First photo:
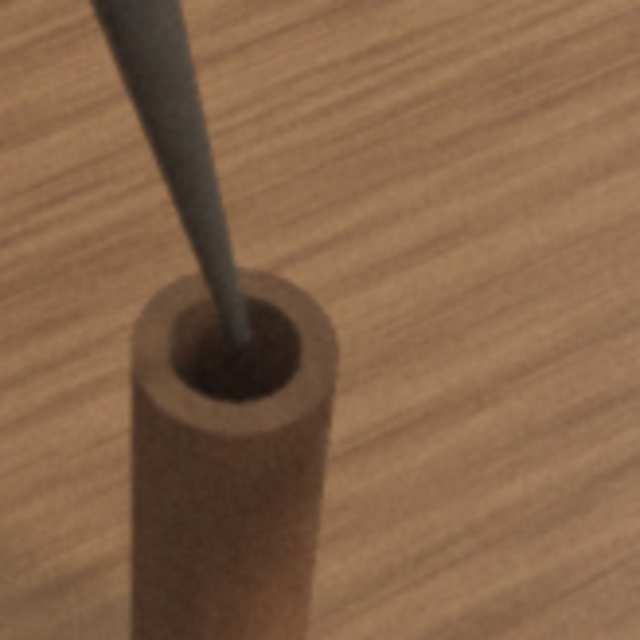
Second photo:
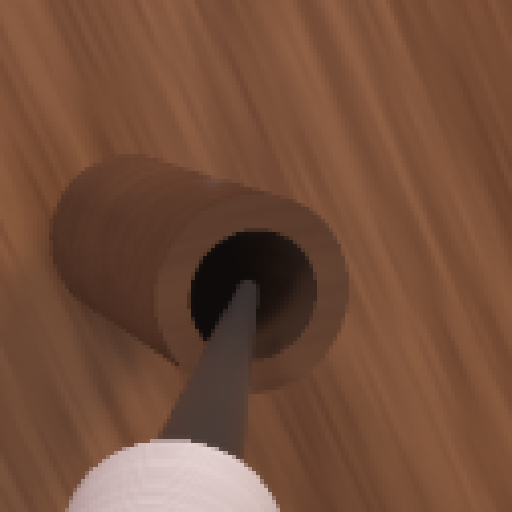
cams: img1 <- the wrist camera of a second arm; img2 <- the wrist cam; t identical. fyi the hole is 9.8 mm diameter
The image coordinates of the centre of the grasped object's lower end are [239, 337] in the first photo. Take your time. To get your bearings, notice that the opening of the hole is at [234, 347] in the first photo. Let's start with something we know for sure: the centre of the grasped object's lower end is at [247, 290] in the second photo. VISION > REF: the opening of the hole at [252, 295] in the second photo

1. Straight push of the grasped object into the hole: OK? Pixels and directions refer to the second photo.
No. Tilt the grasped object's rear end 17° to the right and 15° toward the top of the picture, pivoting on its leading end. Then slide it straight in.
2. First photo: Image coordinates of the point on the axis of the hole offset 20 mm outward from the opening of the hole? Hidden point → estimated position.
[245, 154]
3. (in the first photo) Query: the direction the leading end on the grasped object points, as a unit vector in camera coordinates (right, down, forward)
[0.27, 0.84, 0.46]
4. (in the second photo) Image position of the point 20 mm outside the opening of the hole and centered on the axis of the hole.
[318, 326]
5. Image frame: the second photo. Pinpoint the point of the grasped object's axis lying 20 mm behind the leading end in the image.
[216, 396]
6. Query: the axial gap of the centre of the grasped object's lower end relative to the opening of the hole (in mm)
0.5
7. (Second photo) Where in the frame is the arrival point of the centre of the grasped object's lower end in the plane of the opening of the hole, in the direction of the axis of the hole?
[246, 290]
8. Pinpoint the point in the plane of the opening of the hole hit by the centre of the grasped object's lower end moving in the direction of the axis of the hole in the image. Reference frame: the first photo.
[239, 341]
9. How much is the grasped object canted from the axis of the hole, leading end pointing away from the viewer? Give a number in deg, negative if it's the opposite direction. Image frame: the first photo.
-16
